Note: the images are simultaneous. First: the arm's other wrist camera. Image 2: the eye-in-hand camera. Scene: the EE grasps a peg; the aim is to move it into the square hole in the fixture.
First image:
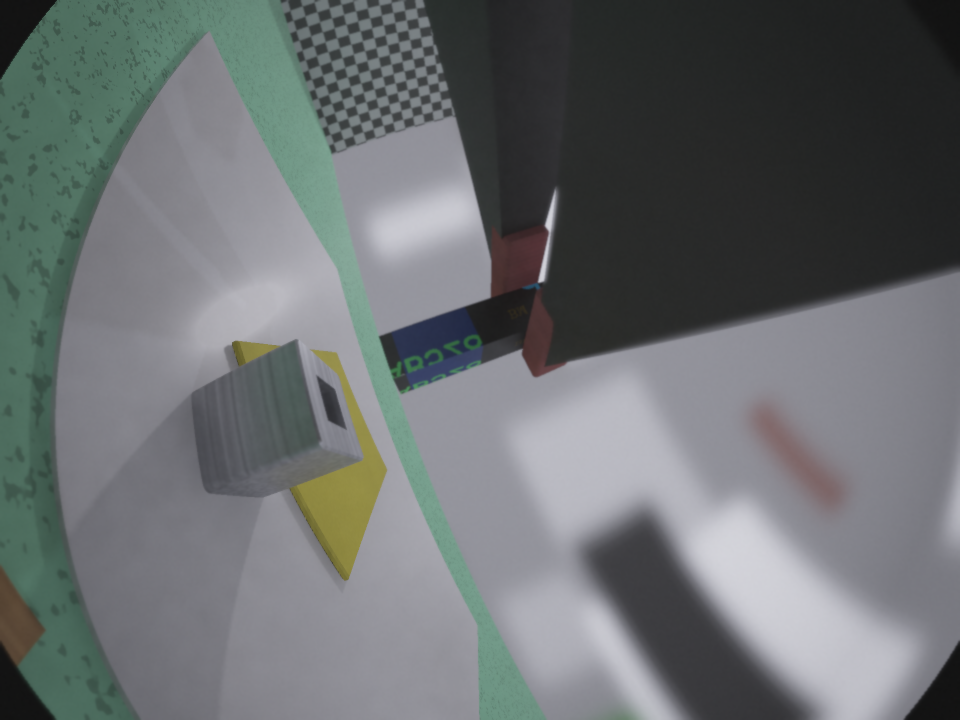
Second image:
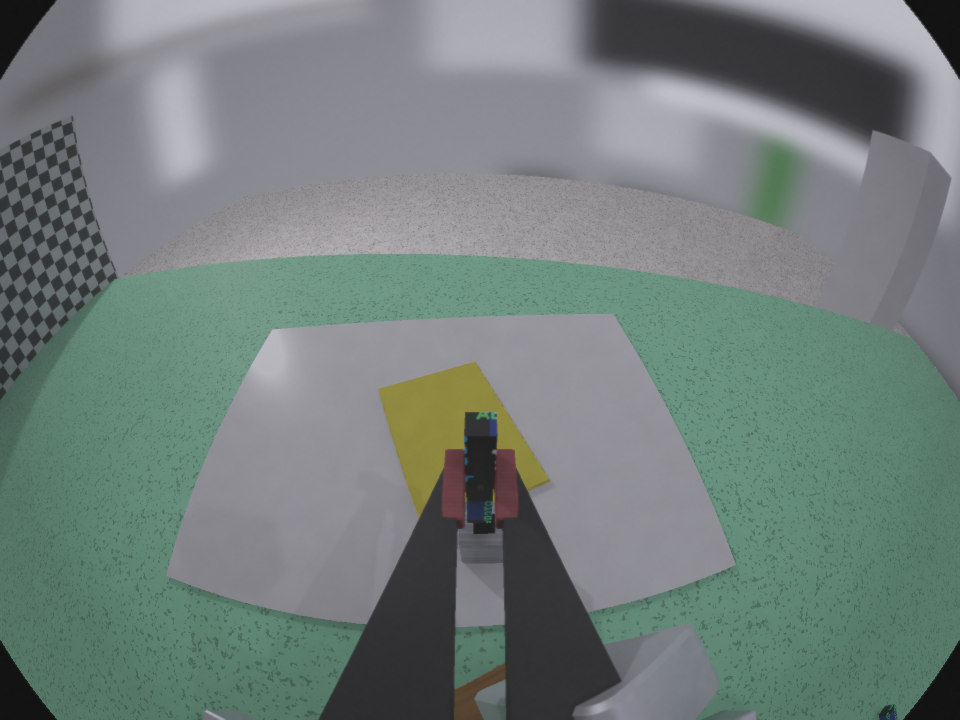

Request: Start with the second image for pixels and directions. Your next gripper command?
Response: Tilt the peg's tail end 4 degrees to the near side, pivoting on its tip. Move the peg 1.9 mm right and 0.6 mm to the far side. Then push it straight in.
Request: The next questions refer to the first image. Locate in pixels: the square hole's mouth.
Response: [331, 403]
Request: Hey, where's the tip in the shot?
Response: [389, 366]
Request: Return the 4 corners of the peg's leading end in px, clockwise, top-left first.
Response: [378, 336], [387, 356], [400, 394], [392, 378]
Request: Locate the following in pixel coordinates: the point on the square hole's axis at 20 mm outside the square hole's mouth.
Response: [438, 358]
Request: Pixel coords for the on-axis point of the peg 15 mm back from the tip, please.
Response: [472, 336]
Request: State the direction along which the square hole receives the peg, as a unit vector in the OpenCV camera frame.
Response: [-0.91, 0.38, -0.14]
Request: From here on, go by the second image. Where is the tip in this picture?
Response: [479, 512]
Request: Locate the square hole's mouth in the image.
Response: [484, 523]
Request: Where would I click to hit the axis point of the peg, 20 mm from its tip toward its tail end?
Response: [479, 482]
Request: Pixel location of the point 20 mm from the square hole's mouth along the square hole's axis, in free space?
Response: [484, 501]
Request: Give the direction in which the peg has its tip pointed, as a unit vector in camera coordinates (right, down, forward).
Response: [-0.01, 0.80, 0.60]
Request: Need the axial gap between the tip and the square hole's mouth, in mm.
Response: 11.9
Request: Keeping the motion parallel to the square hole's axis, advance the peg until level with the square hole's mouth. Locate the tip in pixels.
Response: [479, 525]
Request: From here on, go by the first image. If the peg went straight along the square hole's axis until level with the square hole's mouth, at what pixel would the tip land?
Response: [327, 392]
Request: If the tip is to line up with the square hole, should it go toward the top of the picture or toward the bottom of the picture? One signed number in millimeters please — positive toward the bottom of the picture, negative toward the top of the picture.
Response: 2.0
